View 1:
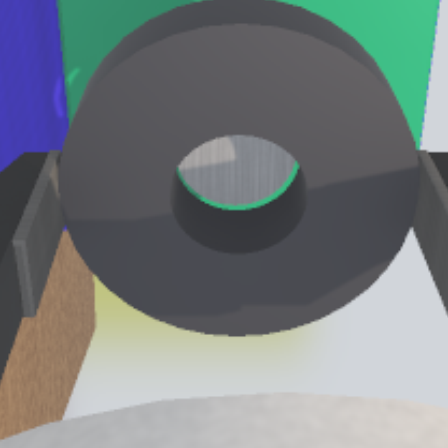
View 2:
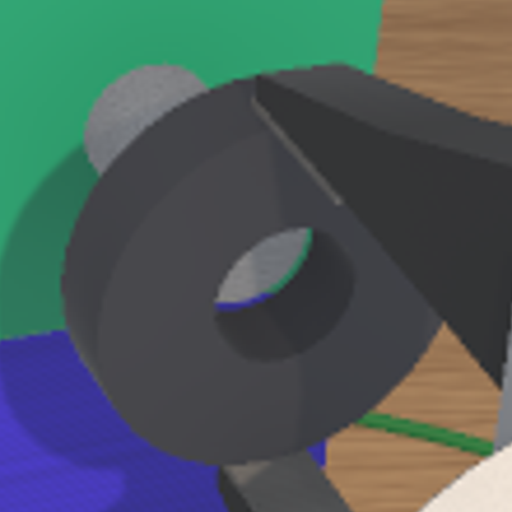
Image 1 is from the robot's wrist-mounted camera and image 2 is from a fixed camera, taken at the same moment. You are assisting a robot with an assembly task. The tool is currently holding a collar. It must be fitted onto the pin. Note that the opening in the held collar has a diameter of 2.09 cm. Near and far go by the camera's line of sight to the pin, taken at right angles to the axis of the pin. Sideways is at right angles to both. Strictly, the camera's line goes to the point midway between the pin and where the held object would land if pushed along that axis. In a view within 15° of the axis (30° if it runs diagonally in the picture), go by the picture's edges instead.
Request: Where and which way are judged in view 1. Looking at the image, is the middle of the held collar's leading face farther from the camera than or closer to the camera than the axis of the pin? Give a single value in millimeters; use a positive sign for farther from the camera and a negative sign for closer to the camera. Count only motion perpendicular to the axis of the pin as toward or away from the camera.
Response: 0

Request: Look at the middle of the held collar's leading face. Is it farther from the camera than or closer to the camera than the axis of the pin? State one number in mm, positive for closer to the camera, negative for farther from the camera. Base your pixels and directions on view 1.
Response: 0

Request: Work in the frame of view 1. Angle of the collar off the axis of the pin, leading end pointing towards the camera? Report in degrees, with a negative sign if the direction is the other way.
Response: 1
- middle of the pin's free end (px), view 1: (235, 153)
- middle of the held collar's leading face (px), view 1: (237, 156)
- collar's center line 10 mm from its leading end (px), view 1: (238, 186)
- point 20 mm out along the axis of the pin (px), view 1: (238, 215)
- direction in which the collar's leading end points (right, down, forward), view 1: [0.00, -0.48, 0.88]
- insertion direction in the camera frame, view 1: [0.00, -0.47, 0.88]
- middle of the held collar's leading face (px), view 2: (244, 245)
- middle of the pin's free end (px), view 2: (241, 241)
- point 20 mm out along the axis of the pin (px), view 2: (302, 317)
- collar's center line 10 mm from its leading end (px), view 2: (275, 282)
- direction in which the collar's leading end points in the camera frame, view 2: [-0.45, -0.43, 0.78]
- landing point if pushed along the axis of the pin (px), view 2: (240, 240)
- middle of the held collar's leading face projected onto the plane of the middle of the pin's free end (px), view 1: (237, 152)
